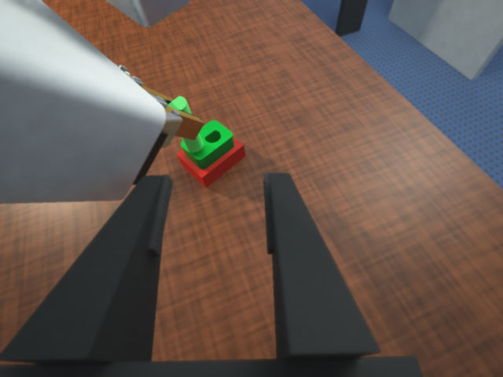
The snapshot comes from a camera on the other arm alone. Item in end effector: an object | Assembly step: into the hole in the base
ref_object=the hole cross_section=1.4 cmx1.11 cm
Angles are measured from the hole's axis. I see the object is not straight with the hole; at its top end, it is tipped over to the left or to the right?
It is tipped to the left.
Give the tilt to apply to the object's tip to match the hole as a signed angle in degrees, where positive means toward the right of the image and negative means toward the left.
-2°
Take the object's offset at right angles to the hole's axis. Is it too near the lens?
Yes
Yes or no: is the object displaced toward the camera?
Yes
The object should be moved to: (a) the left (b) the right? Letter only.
b
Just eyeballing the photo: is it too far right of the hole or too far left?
It's too far left.
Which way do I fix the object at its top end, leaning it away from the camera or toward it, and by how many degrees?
Away from the camera, 4°
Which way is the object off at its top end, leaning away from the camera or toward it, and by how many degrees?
Toward the camera, 4°
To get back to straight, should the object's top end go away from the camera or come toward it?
Away
